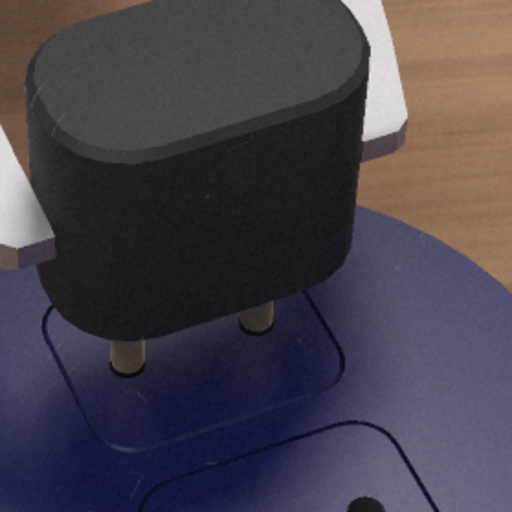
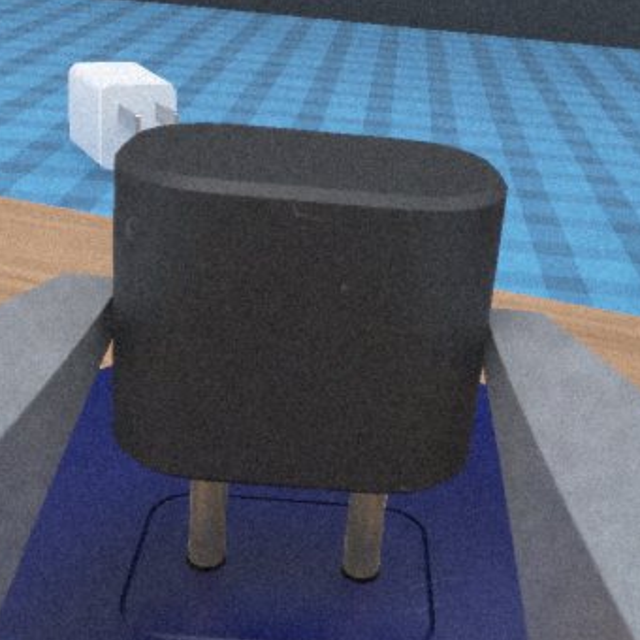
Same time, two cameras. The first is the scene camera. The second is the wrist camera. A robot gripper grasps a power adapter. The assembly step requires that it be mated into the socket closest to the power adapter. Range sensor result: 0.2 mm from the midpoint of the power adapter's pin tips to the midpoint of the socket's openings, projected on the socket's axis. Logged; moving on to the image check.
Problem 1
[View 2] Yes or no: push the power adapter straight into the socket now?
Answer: Yes. It's lined up and straight, so slide it straight in.

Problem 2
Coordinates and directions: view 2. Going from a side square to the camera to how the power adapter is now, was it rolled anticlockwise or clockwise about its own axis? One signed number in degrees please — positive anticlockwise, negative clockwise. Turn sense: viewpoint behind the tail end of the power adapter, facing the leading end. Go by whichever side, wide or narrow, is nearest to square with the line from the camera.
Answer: -1

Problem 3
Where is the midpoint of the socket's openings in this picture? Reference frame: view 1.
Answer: (192, 343)

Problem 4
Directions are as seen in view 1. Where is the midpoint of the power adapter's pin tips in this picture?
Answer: (192, 342)

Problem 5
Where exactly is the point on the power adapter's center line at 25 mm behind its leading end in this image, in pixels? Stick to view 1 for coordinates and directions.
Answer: (195, 215)

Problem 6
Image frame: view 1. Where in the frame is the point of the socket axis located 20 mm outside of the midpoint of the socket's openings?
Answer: (194, 243)

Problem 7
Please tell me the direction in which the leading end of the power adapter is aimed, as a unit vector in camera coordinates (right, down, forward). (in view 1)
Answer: [0.01, 0.58, 0.81]

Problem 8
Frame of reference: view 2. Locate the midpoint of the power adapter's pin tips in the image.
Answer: (283, 564)

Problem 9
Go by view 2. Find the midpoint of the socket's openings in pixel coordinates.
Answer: (283, 565)

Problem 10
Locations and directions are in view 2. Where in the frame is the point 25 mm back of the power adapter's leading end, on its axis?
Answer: (297, 382)

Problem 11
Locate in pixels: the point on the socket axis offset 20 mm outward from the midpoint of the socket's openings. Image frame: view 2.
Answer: (294, 422)

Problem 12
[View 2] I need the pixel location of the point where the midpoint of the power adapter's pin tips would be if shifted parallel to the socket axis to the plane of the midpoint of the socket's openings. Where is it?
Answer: (283, 565)

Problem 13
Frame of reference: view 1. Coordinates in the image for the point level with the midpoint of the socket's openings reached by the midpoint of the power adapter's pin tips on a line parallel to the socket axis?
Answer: (192, 343)

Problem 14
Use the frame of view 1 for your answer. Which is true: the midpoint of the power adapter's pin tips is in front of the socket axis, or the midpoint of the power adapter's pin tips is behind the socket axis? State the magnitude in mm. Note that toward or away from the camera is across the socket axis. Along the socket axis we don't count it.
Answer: 0 mm

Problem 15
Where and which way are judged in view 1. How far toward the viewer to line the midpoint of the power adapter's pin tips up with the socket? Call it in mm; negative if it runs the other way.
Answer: 0
